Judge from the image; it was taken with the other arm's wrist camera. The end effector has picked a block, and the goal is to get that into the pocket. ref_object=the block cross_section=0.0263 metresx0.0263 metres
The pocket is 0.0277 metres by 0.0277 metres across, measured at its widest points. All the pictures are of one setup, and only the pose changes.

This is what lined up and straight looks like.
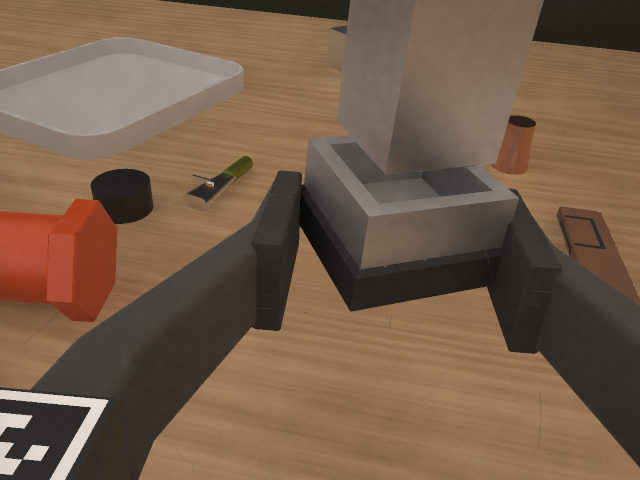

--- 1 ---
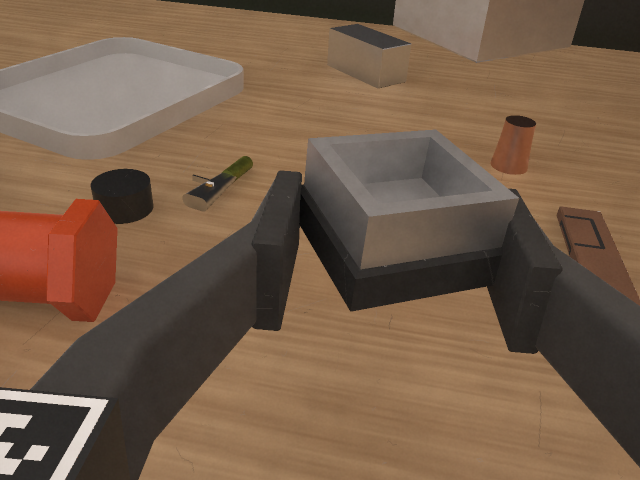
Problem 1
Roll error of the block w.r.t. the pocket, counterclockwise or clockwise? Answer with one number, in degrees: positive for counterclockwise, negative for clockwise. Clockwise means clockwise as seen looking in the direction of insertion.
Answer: 10
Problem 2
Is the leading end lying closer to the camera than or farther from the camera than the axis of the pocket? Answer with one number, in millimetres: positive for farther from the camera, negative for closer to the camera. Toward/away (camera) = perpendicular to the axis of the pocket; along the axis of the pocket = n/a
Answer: 10
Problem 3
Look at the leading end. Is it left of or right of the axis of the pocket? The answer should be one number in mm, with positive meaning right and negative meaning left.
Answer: 9
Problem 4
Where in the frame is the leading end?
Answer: (478, 37)
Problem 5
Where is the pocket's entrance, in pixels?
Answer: (407, 166)
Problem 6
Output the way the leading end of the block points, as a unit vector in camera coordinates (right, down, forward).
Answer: [-0.06, 0.83, 0.56]

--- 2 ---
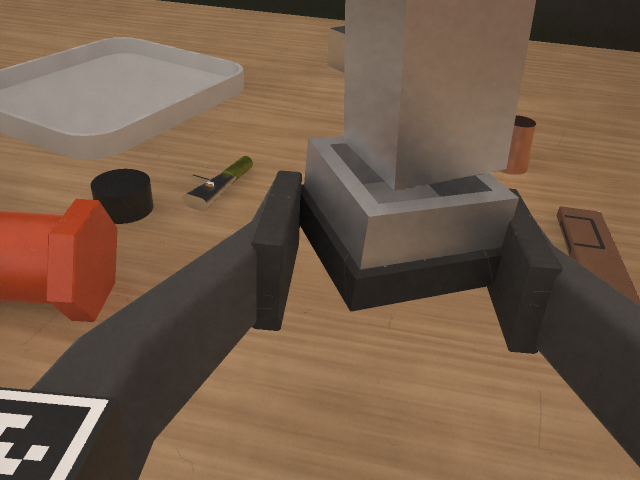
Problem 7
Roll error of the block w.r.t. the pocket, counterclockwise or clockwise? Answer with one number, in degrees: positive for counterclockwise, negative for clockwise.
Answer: 0
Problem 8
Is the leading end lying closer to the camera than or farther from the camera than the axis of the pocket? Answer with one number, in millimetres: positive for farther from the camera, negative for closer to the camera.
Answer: -1
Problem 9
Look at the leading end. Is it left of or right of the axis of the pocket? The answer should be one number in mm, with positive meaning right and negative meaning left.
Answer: 2
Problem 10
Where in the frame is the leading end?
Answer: (420, 156)
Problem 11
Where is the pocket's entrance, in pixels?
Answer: (407, 166)
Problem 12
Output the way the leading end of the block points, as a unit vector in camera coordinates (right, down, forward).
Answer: [0.01, 0.85, 0.52]

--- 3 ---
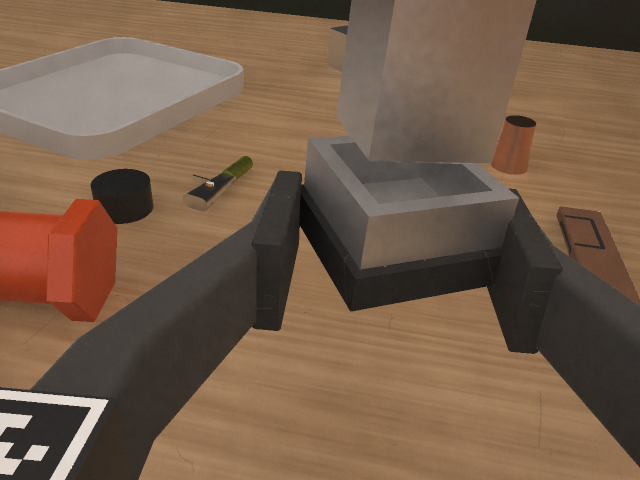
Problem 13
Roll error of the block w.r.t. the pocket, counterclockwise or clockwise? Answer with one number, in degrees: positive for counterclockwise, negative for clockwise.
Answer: -9
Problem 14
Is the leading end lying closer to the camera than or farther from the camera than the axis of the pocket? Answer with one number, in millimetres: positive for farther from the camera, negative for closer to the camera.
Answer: -3
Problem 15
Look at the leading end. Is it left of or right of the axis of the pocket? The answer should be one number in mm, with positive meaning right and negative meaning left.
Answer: -1
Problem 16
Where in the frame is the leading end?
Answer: (408, 140)
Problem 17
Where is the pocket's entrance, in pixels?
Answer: (407, 166)
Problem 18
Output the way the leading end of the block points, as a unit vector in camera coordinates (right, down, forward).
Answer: [-0.12, 0.88, 0.47]

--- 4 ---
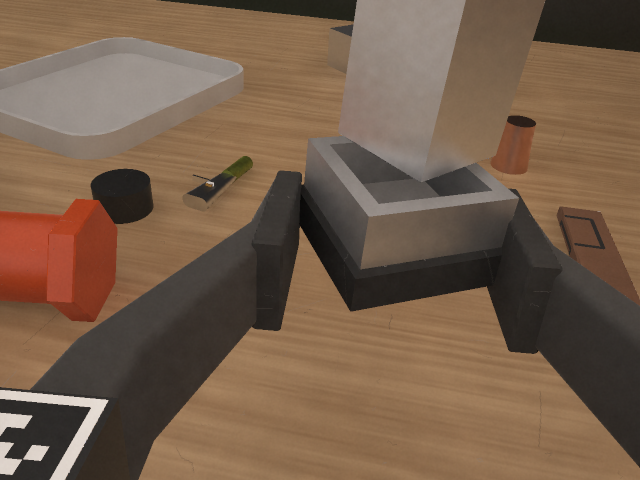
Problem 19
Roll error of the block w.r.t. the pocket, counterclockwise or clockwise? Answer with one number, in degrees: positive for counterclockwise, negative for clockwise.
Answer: 19
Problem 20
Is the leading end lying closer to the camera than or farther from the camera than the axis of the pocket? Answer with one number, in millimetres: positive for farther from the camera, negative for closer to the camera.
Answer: 6
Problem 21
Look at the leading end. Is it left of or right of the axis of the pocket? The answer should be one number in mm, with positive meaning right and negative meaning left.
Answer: 1
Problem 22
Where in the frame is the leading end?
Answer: (416, 145)
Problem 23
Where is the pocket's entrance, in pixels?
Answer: (407, 166)
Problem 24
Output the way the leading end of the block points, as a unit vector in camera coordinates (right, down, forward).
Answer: [-0.12, 0.82, 0.56]
